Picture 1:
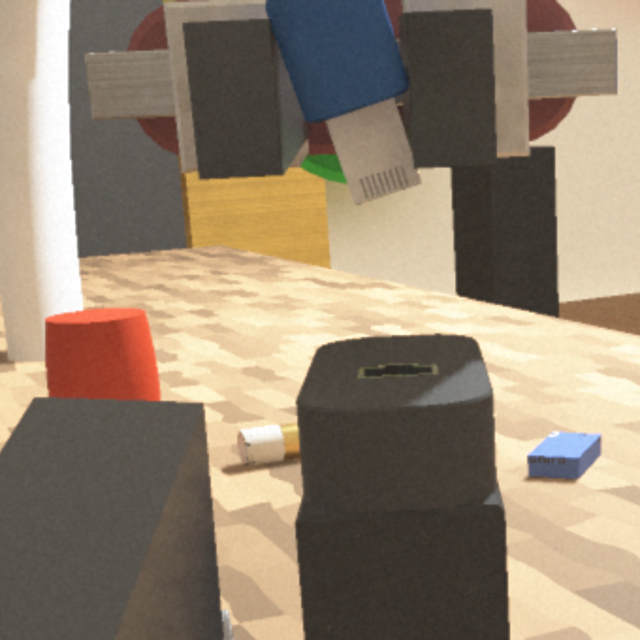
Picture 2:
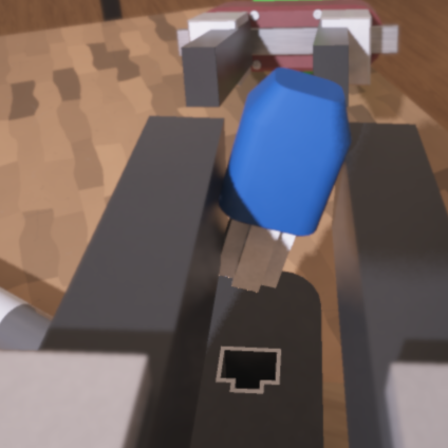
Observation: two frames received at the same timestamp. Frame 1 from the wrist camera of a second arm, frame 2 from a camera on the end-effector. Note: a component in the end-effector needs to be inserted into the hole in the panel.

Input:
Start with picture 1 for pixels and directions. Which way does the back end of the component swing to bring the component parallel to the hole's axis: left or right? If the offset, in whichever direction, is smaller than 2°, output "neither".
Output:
right
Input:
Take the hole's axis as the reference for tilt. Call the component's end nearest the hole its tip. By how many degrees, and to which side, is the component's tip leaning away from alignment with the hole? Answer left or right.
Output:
15 degrees, right
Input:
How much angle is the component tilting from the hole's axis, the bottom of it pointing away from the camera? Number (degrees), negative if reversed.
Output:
9
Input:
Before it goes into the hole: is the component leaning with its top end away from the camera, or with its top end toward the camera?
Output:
toward
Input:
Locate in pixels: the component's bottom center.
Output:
(388, 190)
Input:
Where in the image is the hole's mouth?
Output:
(397, 371)
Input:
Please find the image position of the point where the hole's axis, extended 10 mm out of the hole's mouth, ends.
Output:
(394, 314)
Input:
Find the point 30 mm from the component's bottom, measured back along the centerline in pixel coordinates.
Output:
(327, 10)
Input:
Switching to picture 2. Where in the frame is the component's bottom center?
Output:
(246, 270)
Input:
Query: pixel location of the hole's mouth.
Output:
(249, 365)
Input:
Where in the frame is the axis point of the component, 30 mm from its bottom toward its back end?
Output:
(292, 134)
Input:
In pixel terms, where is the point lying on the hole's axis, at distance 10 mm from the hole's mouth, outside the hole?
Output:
(248, 337)
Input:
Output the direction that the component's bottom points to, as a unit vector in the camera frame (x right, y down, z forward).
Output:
[-0.29, 0.86, 0.42]
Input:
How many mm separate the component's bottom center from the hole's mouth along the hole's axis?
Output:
30.8 mm
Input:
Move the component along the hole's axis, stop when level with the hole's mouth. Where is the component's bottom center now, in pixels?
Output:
(248, 365)
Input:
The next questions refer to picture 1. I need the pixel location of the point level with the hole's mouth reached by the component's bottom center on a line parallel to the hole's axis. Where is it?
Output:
(398, 371)
